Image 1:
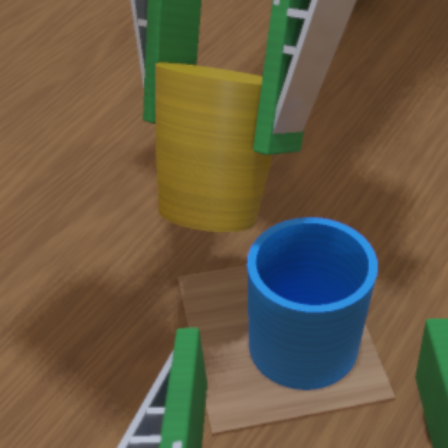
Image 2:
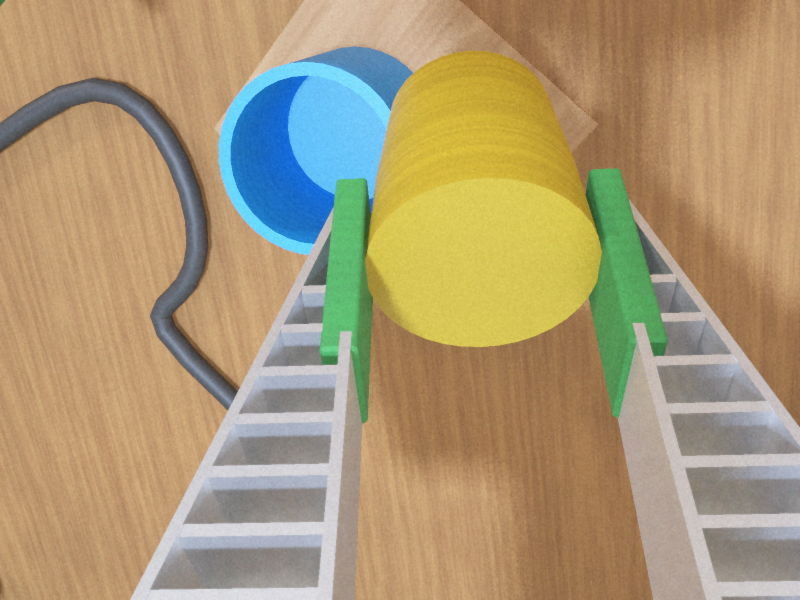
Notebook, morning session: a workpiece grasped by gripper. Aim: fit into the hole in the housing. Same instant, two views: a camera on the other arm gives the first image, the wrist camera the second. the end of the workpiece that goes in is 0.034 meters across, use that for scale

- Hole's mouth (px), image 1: (312, 262)
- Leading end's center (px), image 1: (207, 216)
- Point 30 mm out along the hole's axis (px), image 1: (321, 179)
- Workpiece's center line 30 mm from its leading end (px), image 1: (218, 109)
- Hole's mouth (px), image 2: (310, 162)
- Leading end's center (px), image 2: (469, 123)
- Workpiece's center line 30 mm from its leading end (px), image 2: (478, 231)
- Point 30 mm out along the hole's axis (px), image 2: (261, 198)
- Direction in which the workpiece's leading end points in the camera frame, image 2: [0.01, -0.72, 0.69]
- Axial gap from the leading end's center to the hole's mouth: 7.0 mm
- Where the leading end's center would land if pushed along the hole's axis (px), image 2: (473, 117)
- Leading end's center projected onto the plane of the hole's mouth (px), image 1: (208, 234)
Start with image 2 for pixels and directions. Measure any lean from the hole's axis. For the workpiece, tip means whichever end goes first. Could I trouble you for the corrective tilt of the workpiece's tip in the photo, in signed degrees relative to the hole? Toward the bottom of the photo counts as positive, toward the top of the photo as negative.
+26°
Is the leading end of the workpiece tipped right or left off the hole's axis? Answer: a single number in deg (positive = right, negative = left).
-9
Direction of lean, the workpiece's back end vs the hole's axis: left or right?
Right
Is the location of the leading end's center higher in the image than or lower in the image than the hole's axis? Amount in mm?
Higher, 10.1 mm
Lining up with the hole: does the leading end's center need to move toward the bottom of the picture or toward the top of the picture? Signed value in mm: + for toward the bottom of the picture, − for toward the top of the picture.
10.1
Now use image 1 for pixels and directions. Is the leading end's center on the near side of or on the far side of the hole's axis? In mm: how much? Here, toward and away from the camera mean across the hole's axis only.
Far side, 12.0 mm
